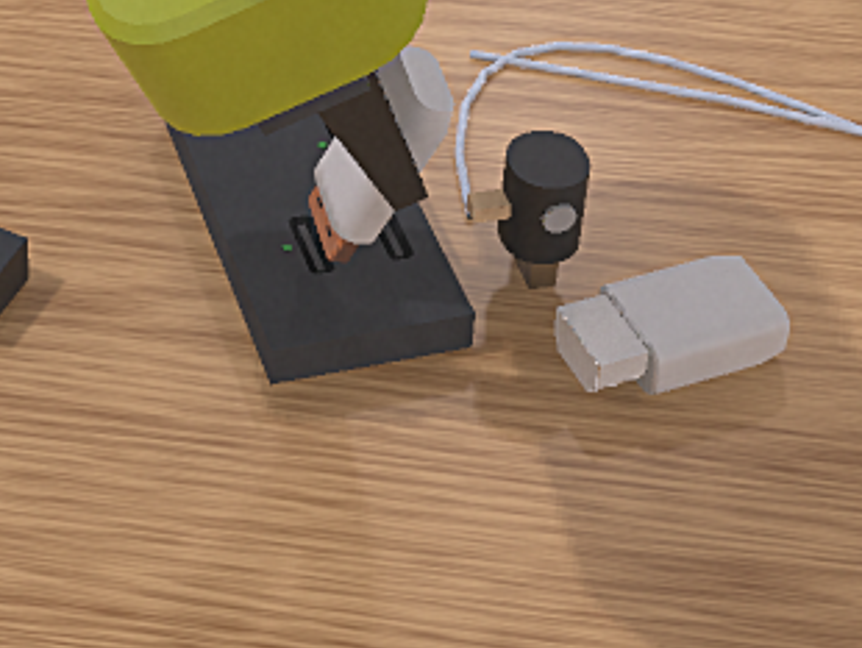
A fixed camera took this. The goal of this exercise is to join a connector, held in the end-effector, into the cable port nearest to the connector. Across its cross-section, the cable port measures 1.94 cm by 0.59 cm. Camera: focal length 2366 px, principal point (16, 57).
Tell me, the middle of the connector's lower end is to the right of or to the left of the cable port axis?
Right
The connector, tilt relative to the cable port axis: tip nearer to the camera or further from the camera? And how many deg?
Further, 1°
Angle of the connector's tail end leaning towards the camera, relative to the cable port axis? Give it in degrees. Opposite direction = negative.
1
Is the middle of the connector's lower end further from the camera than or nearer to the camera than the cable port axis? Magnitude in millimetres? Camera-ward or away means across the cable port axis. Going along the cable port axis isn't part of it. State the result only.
Nearer, 4.8 mm
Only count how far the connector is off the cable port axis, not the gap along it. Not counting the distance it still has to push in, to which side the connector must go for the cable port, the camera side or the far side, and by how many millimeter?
To the far side, 4.8 mm.
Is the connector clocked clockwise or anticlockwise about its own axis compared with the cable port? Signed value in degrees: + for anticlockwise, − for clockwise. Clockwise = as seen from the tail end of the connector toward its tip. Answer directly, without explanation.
-1
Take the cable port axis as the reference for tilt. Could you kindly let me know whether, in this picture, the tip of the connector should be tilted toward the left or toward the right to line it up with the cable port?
The tip should be tilted toward the right.
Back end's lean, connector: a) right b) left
a
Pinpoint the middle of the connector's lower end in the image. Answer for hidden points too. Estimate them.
(327, 229)
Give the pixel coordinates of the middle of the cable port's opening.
(311, 244)
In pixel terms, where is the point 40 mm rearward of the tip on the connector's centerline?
(407, 109)
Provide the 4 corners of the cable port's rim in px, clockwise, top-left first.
(286, 218), (311, 214), (336, 270), (311, 275)
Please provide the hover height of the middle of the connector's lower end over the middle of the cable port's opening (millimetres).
9.3 mm
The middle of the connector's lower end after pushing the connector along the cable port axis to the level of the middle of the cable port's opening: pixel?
(326, 259)
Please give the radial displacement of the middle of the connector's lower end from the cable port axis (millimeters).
5.9 mm
